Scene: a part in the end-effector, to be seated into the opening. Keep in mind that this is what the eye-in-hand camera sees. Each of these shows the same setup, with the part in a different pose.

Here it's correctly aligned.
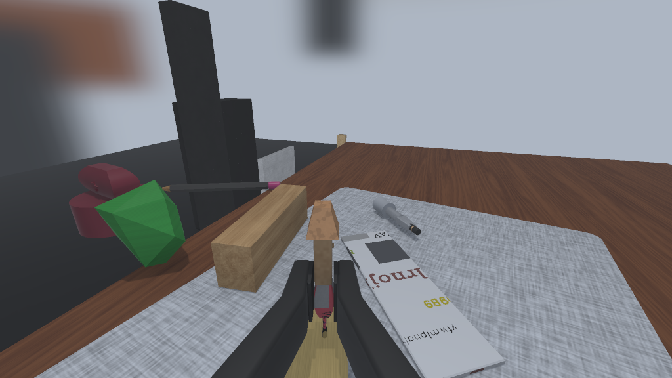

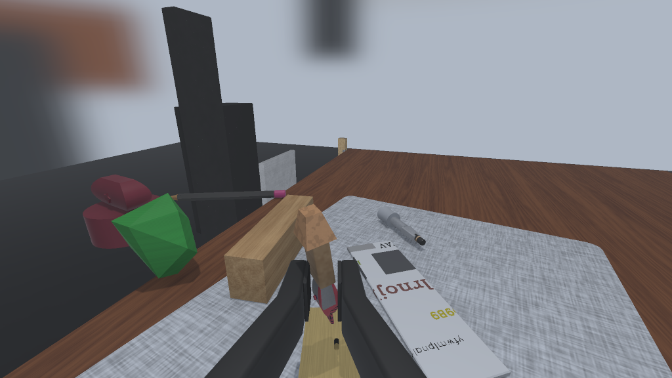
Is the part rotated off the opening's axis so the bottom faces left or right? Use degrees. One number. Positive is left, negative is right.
-6.9

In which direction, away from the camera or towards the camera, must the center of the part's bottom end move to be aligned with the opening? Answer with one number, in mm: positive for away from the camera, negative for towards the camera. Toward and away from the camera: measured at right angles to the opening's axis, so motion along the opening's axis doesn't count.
-1

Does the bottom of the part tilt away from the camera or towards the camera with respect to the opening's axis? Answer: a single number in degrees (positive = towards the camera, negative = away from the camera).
-7.3

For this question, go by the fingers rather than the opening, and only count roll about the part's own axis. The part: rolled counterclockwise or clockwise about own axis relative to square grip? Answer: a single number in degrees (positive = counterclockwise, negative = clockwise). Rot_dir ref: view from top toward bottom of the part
+27.4

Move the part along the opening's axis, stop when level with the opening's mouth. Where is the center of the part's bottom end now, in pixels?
(330, 342)

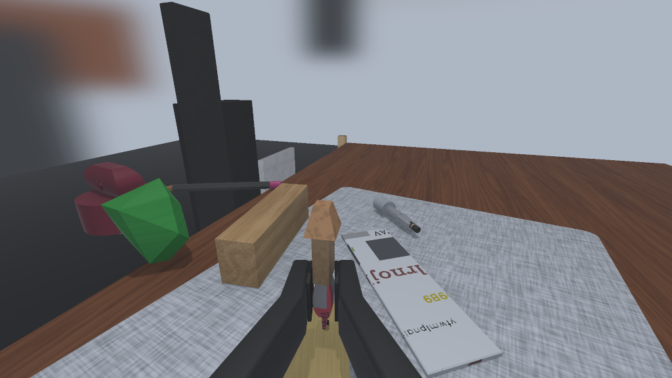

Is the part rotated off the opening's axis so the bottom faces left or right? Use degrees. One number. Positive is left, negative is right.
0.0

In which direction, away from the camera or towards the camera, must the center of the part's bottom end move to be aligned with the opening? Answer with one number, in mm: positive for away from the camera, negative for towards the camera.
+4

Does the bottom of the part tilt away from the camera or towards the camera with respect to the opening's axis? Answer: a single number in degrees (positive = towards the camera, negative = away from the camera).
0.0

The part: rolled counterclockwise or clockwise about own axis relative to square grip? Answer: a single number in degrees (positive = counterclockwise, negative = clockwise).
-10.1

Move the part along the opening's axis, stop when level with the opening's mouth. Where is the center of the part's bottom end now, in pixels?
(325, 331)

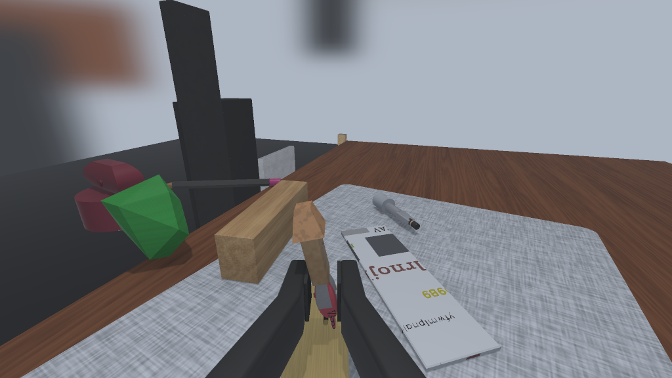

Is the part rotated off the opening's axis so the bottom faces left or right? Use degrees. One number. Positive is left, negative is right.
-11.5

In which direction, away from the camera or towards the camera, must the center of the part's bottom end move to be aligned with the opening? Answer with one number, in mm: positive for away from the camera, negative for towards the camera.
+6

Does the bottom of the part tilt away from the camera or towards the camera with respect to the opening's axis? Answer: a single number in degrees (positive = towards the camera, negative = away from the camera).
+0.7

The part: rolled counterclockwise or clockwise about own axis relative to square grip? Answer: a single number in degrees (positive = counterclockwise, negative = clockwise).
0.0

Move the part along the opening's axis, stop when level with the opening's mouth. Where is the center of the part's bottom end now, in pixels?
(334, 328)

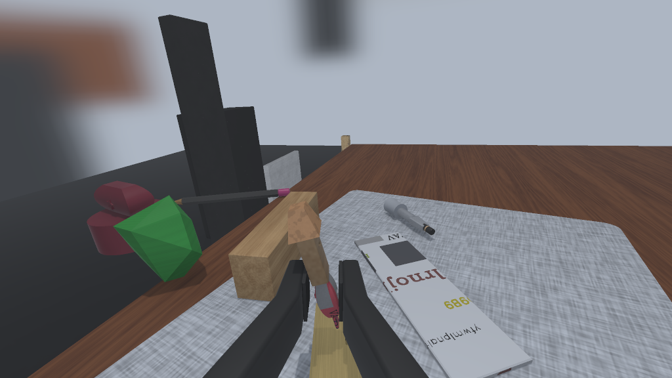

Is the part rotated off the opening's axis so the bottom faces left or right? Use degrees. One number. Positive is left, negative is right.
-11.9

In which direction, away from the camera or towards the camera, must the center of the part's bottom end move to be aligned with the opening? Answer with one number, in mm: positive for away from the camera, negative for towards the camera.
-1

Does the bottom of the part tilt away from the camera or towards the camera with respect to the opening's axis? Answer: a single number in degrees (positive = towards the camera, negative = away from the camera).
+1.4

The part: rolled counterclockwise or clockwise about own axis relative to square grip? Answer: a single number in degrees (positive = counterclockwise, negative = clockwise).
-0.2

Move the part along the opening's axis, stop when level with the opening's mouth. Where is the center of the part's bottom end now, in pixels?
(338, 338)

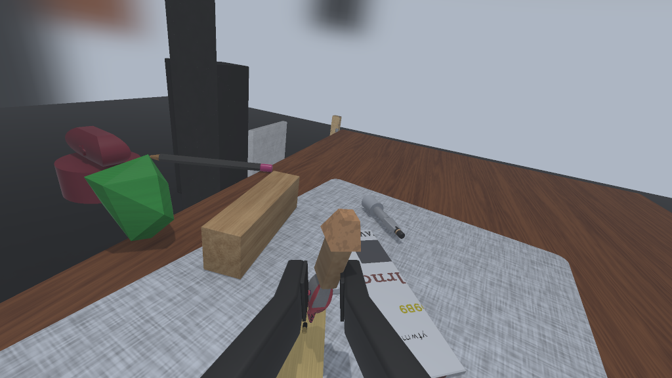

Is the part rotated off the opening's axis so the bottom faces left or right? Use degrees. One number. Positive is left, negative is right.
+8.9

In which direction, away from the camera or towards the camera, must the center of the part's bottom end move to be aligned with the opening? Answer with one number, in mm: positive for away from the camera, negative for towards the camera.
+3

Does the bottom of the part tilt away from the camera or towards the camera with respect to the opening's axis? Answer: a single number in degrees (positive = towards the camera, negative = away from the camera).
-4.1

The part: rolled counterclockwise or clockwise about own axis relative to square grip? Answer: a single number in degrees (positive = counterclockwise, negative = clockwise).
+18.9

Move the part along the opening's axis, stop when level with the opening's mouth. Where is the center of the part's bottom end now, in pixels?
(307, 332)

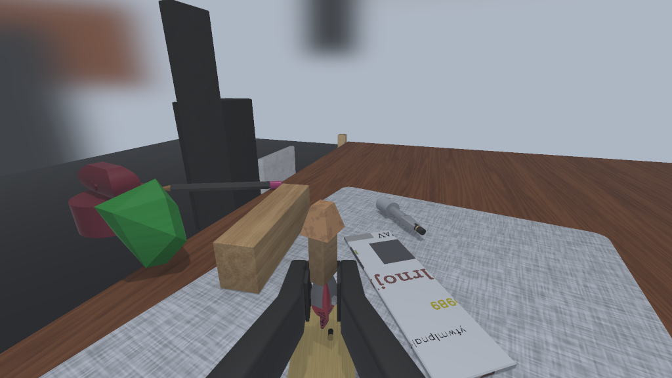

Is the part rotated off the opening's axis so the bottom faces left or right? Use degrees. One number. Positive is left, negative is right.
0.0

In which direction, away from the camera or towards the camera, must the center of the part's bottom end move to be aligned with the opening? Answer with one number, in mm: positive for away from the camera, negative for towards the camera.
-3

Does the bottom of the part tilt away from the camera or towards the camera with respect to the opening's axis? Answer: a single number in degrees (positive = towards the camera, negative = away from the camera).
0.0

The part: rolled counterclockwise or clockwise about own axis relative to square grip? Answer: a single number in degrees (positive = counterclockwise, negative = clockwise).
-27.9

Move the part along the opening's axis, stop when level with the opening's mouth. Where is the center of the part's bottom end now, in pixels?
(324, 329)

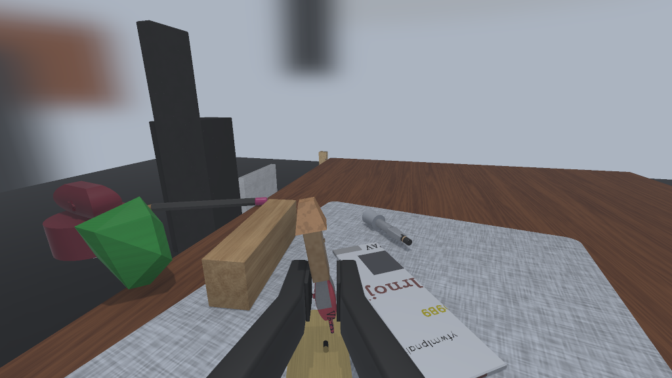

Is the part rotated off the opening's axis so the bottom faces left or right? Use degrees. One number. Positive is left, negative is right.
-9.6

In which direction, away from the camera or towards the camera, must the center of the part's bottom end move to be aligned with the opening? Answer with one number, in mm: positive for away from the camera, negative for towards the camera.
-1

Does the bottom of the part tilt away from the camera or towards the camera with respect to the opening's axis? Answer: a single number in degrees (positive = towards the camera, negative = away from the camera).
+6.0

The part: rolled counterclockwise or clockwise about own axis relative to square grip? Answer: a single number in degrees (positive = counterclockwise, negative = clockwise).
+2.6

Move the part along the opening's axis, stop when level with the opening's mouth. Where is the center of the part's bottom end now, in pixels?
(332, 344)
